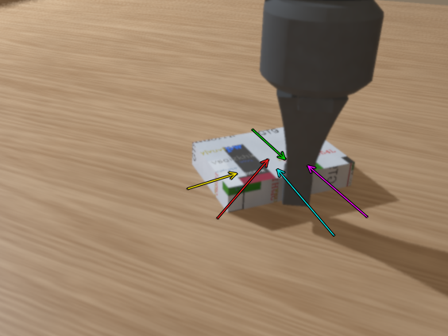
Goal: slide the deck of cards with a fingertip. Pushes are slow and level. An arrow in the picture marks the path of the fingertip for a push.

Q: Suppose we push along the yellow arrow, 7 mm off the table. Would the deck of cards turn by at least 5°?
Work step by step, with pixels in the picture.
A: The push goes from (187, 188) to (236, 173).
In the picture, it goes mostly right.
The center of mass is at (269, 163).
The push's line passes through the center of mass.
Pushing right, through the center of mass, slides it with almost no turn.
Answer: No
